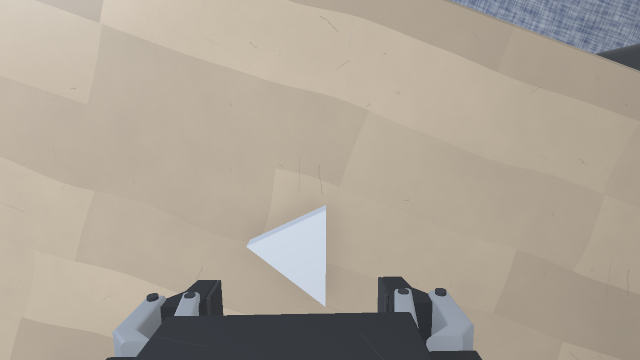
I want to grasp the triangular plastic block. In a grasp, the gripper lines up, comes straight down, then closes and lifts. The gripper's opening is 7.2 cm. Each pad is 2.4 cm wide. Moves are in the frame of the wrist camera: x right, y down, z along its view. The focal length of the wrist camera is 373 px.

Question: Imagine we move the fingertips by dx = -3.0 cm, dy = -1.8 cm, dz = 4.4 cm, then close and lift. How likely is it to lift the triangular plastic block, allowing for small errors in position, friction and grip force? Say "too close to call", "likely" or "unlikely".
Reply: unlikely

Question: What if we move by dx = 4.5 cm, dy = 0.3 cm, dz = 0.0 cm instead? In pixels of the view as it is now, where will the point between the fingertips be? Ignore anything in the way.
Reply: [397, 309]

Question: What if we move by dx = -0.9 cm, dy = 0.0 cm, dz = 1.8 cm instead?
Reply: [283, 291]

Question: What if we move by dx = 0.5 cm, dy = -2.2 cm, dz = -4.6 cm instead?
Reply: [308, 282]

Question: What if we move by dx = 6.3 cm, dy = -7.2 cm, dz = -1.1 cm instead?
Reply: [442, 145]

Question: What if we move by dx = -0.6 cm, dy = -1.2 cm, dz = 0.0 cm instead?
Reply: [286, 277]

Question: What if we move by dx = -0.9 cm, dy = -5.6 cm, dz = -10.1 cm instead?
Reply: [228, 186]

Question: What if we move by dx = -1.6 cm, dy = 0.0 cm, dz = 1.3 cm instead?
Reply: [269, 293]
